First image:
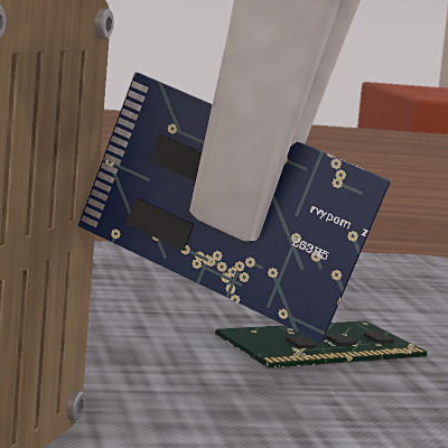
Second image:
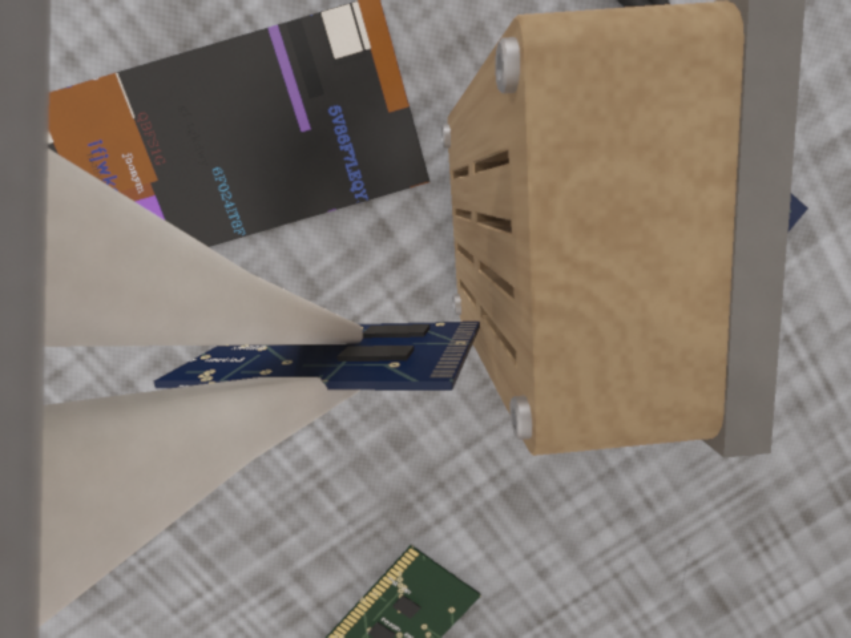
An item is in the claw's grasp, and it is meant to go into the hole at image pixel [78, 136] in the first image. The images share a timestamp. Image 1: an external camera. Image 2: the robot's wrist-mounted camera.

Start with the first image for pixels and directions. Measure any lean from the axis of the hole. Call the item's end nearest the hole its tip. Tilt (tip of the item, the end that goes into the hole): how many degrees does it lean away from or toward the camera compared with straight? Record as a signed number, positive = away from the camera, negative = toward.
-3°
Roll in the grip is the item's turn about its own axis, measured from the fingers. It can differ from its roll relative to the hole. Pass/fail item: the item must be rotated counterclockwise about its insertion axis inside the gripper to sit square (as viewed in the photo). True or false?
True
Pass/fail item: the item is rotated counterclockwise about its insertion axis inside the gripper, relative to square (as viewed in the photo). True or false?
False
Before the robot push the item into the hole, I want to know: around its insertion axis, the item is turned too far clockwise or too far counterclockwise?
Too far clockwise
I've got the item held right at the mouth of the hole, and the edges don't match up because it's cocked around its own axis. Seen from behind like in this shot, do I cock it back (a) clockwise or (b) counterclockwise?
b
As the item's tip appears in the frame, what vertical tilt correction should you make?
Tip tilted down
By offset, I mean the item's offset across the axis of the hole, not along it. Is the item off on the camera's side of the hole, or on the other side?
the other side
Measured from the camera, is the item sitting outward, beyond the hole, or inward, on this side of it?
Outward
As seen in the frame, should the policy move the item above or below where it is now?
Above
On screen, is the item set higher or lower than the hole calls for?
lower
